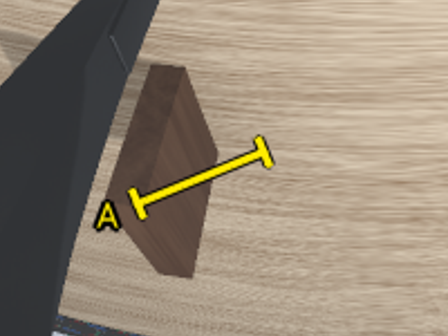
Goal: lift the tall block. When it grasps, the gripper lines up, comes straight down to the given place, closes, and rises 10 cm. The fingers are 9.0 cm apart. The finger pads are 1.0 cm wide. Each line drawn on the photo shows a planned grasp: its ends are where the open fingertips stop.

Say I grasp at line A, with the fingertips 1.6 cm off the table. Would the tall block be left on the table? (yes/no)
yes
